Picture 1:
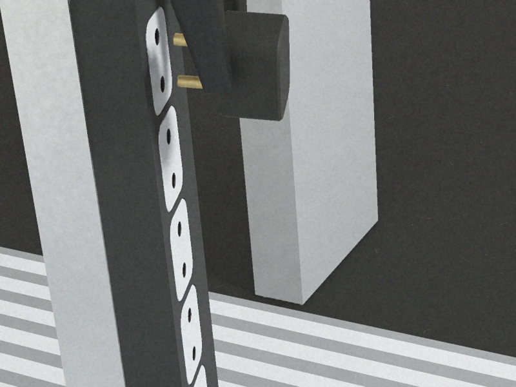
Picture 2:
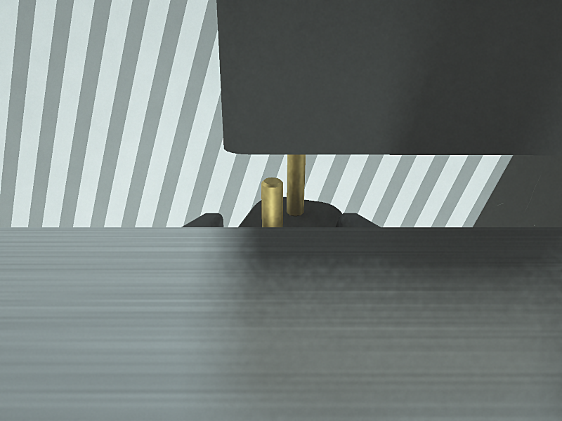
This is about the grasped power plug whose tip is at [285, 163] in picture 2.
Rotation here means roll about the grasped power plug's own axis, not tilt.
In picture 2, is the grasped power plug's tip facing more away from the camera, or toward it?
Toward

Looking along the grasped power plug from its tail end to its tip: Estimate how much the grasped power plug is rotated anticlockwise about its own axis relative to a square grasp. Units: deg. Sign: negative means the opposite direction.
+16.5

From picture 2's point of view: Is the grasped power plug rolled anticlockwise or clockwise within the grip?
Clockwise
